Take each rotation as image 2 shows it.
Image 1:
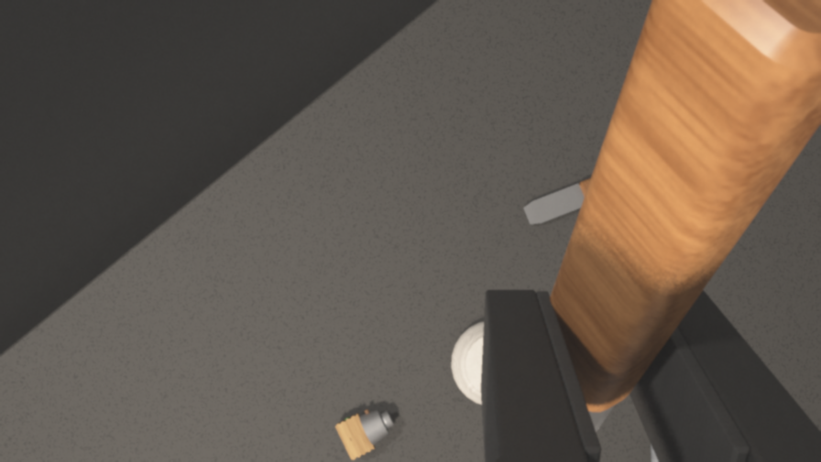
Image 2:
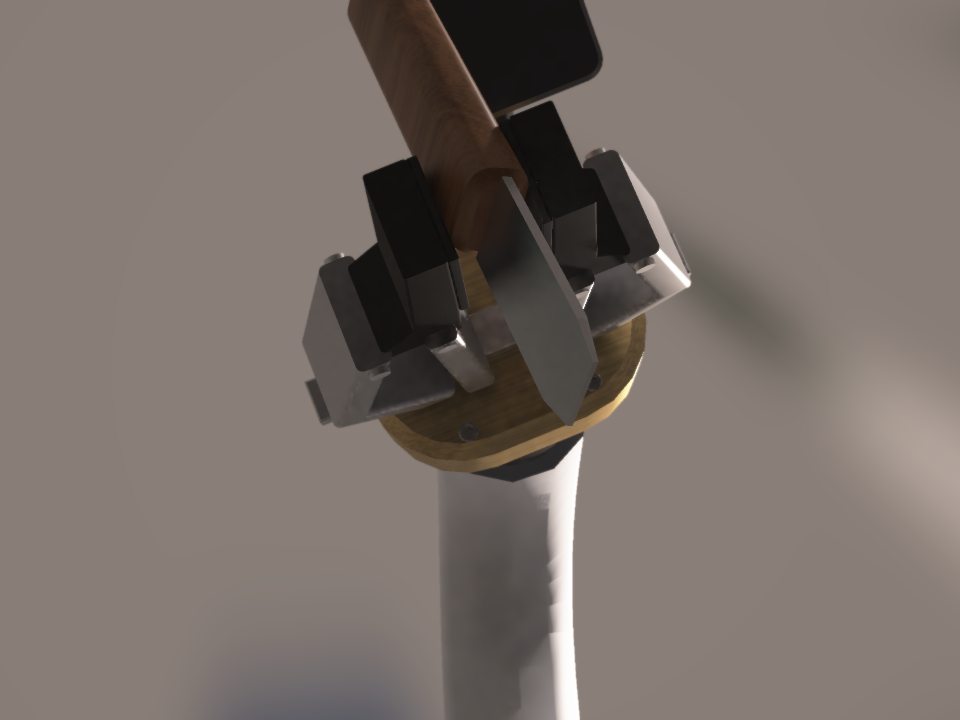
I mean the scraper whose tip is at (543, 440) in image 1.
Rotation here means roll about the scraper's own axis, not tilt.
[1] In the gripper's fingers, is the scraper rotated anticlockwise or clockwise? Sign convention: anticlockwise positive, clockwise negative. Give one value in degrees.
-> -30
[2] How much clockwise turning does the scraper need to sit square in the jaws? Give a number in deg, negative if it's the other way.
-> -30
